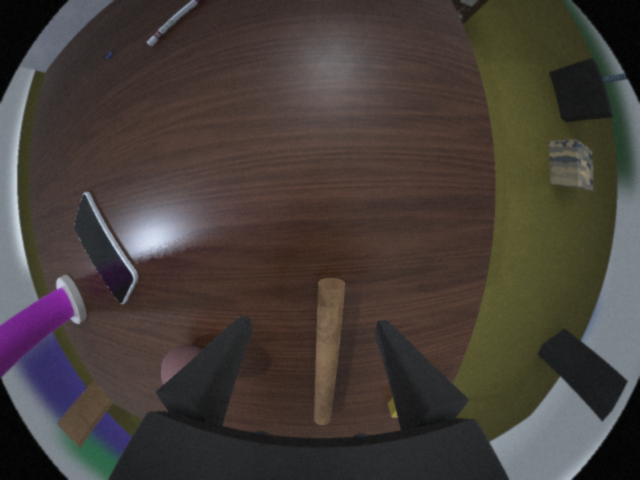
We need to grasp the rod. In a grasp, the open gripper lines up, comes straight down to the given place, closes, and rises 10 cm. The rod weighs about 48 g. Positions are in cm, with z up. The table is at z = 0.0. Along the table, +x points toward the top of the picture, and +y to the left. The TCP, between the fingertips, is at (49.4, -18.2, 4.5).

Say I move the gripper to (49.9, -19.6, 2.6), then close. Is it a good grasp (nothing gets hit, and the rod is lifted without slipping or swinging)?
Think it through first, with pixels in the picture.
Open fingertips: (275, 306) and (388, 307)
Their height above the table: 2.6 cm
Way in: clear.
Between the pads: nothing. They close 0.4 cm short of it.
Answer: No.
